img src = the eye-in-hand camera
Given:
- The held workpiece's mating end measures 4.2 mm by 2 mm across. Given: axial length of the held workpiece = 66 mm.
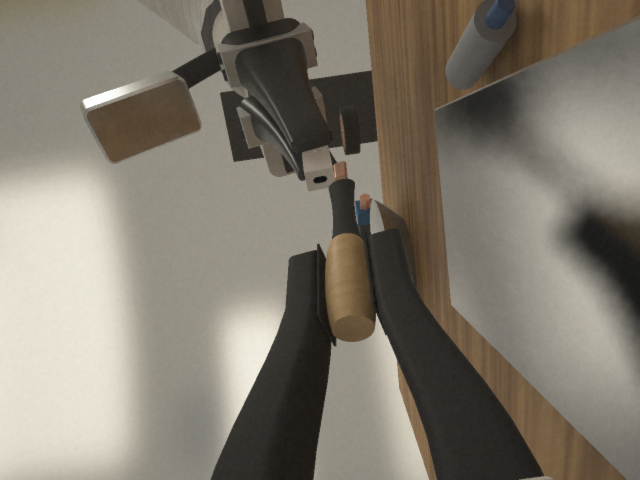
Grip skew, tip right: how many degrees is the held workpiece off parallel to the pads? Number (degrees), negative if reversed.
0.0
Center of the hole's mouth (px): (320, 179)
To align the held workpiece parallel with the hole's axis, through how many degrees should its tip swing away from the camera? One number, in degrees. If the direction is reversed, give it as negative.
+1.4
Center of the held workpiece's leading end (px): (339, 164)
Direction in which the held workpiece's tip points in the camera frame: [0.00, -0.66, 0.75]
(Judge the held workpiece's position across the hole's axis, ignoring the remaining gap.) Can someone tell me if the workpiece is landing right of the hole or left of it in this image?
It's landing right of it.
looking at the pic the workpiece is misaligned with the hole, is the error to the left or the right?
to the right
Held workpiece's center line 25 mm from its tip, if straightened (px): (350, 208)
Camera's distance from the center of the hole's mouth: 15.0 cm
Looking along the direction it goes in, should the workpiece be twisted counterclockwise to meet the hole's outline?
No.
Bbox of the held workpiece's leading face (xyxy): [333, 160, 346, 168]
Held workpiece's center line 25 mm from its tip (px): (343, 211)
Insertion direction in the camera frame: [-0.08, -0.62, 0.78]
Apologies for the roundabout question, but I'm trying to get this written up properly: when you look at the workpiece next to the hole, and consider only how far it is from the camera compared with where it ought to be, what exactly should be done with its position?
Move it farther from the camera
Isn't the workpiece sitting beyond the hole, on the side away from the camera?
No
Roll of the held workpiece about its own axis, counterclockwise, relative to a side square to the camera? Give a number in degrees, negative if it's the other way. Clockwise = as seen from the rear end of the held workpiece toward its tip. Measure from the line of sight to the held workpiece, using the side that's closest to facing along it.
+14.0
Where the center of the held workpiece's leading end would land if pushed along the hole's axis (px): (338, 159)
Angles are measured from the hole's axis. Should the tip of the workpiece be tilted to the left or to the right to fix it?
The tip should be tilted to the left.
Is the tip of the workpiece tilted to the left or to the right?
The tip is tilted to the right.
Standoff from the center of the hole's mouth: 4 mm
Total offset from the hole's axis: 9 mm
